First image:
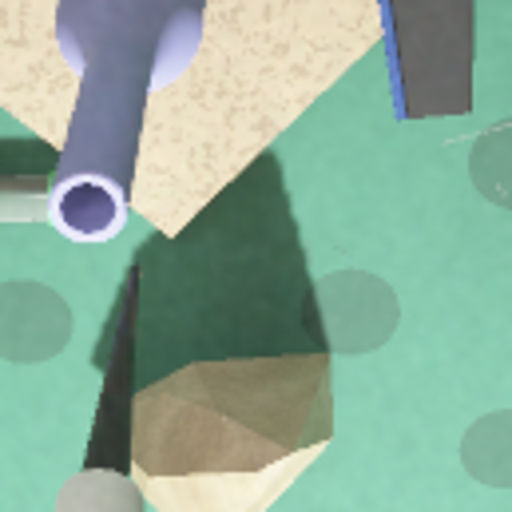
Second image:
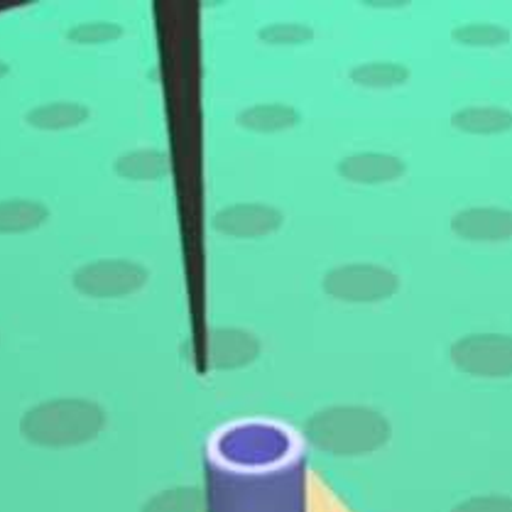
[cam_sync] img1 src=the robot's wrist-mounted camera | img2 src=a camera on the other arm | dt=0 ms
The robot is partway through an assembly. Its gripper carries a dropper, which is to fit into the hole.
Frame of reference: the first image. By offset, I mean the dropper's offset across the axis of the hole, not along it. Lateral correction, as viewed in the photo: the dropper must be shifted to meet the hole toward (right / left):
Left
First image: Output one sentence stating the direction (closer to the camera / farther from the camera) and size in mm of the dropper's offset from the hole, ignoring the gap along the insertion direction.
The dropper is 5.0 mm farther from the camera.
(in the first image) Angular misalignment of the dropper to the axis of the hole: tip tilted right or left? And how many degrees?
0 degrees
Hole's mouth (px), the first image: (87, 208)
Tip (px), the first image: (136, 267)
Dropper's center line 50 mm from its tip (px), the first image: (101, 500)
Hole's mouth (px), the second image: (253, 444)
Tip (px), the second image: (201, 371)
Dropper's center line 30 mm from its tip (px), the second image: (180, 68)
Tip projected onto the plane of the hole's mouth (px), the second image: (204, 403)
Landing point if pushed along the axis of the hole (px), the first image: (138, 254)
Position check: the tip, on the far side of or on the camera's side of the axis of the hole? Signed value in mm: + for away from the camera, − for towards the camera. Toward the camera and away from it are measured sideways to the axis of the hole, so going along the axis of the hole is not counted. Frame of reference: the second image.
7.2
